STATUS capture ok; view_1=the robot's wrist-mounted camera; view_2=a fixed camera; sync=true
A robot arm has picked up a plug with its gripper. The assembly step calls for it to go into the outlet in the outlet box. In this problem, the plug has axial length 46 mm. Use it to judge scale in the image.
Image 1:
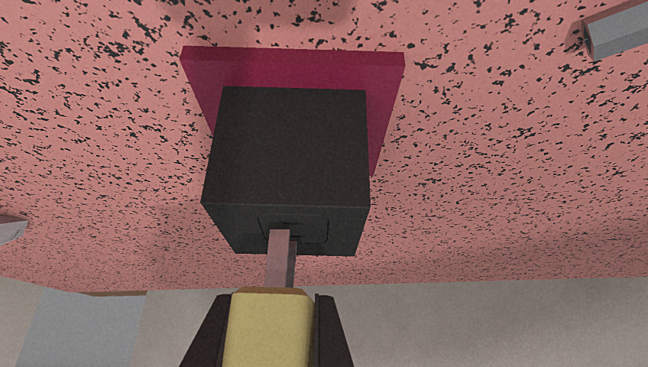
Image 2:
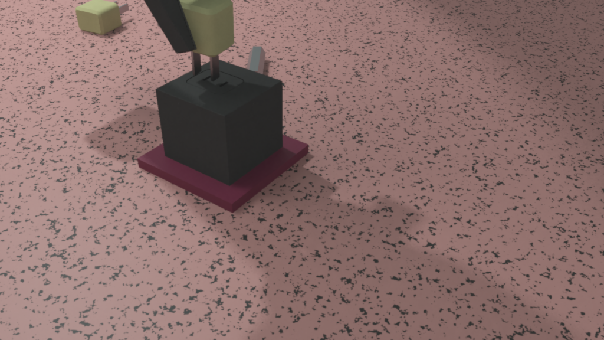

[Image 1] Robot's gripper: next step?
Swing the plug's rear end 3 deg nearer to the camera, pivoting on its leading end. Roll it 6 deg clockwise, as seen from its rear end. Move the plug 3 mm to the right and 4 mm further from the camera. Then guide it straight in.

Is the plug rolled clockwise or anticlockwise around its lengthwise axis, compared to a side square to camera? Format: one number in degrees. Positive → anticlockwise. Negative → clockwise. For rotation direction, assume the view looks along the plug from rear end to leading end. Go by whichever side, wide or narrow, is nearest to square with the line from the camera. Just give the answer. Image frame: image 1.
13

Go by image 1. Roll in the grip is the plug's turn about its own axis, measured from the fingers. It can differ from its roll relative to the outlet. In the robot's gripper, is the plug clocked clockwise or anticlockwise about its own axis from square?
Anticlockwise
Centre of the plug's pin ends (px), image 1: (284,234)
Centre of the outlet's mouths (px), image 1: (294,230)
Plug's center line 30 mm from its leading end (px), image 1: (275,332)
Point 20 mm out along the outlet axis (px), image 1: (291,289)
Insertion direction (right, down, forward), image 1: [0.02, -0.89, 0.46]
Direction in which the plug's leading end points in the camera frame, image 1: [0.04, -0.90, 0.42]
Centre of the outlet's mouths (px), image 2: (215,81)
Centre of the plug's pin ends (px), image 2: (206,76)
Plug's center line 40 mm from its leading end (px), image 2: (201,9)
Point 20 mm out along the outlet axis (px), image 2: (212,48)
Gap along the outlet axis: 3 mm
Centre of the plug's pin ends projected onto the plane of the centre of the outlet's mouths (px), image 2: (206,81)
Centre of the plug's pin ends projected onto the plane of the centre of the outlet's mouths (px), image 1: (285,226)

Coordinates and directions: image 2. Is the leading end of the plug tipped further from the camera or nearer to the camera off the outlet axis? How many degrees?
Further, 3 deg

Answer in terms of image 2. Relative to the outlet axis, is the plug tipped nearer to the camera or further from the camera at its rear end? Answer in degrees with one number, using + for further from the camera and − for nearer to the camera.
-3
